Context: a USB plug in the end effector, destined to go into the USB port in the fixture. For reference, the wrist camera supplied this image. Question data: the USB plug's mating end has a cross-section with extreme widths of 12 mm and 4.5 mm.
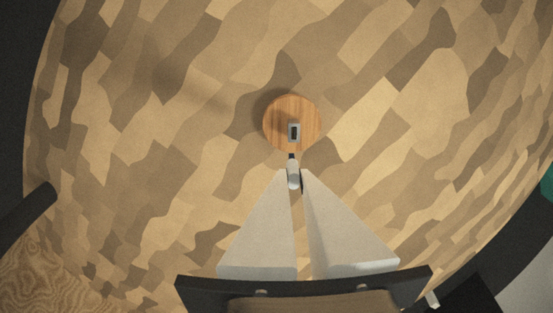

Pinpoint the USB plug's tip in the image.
(291, 159)
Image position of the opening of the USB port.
(294, 133)
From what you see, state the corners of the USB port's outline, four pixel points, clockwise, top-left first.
(291, 126), (297, 126), (296, 139), (291, 139)
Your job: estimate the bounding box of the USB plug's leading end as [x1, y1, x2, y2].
[288, 153, 294, 166]
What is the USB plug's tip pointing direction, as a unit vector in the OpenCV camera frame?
[0.00, -0.45, 0.89]
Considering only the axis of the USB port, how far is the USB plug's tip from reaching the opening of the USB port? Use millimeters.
Unclear at this size: probably 20 to 43 mm. A closer look would settle it.
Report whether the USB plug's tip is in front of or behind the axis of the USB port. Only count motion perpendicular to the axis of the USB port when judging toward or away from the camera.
Behind
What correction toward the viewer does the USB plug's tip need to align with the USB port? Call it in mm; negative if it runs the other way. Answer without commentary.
12.0
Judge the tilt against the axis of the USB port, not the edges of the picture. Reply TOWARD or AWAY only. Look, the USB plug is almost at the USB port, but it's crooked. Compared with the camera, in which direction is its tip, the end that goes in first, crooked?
TOWARD
